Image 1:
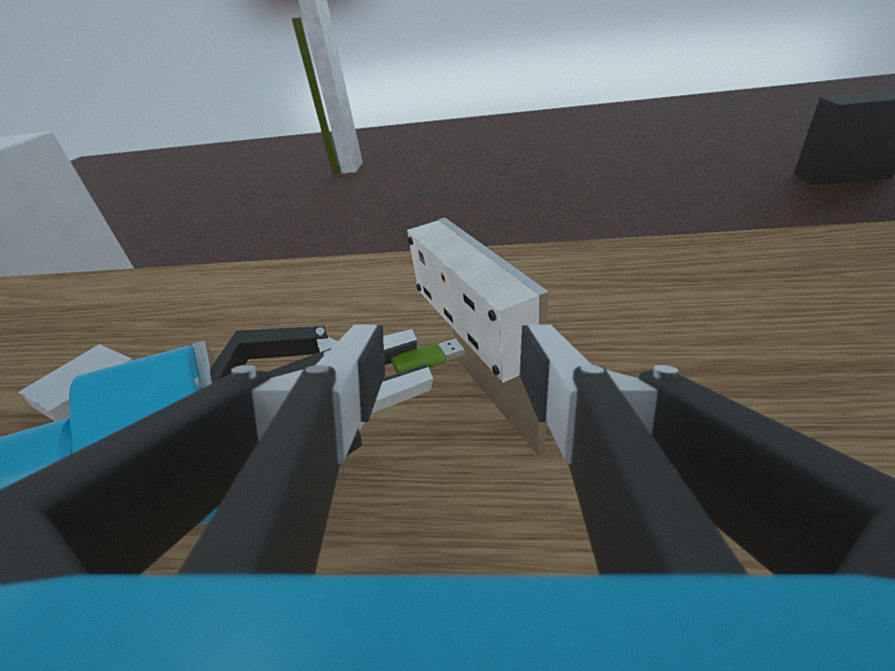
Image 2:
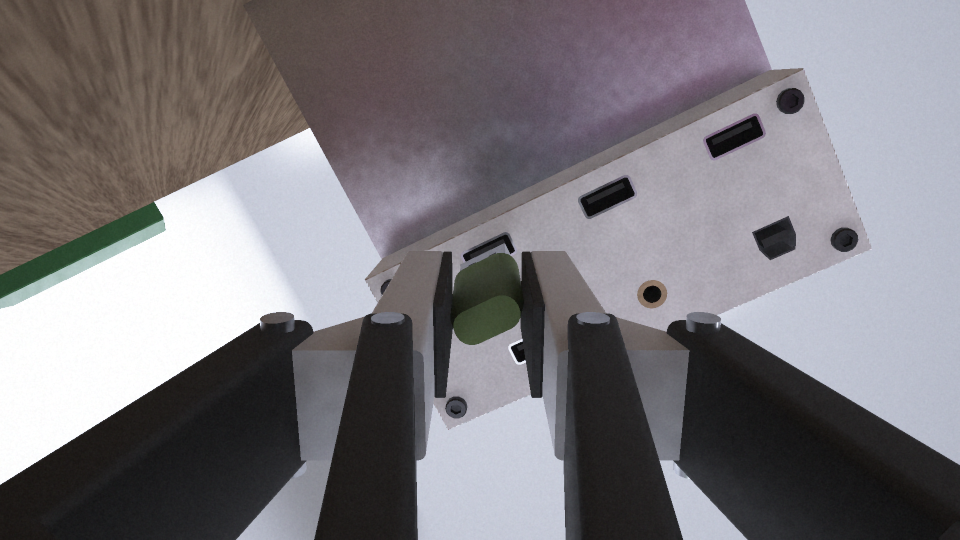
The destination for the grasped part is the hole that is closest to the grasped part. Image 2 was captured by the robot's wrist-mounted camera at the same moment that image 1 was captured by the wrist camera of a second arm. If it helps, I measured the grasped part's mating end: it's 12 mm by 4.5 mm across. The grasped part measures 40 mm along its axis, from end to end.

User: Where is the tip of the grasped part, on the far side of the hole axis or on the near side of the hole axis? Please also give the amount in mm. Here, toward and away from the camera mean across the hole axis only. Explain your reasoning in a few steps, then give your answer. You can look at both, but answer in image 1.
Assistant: Image 1: tip at (460, 346), hole at (472, 341)
Image 2: tip at (486, 261), hole at (488, 253)
Let g be the gap along the axis, d the offset away from image 1's camera, and s the offset downward in image 1
s ≈ 0.0 mm
In image 1 it looks 7.9 mm out along the axis: 0.94 g + 0.34 d = 7.9
In image 2 it looks 2.1 mm out along the axis: 0.24 g - 0.96 d - 0.15 s = 2.1
Solving: g = 8.4 mm, d = -0.1 mm
Final answer: Near side, 0.1 mm

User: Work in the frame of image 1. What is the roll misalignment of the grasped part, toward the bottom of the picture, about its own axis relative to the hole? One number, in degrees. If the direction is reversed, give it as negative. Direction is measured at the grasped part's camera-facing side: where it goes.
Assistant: 0

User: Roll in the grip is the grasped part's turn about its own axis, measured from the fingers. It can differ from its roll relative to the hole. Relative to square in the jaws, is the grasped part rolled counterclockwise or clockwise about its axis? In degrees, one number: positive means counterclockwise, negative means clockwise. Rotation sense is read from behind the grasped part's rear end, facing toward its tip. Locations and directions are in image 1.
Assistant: +27
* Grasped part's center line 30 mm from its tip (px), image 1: (411, 362)
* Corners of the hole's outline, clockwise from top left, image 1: (467, 332), (477, 343), (478, 350), (468, 339)
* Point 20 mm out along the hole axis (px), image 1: (442, 353)
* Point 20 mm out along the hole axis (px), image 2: (483, 273)
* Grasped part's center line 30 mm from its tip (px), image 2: (486, 303)
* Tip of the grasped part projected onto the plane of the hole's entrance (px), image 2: (488, 253)
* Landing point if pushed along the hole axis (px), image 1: (473, 341)
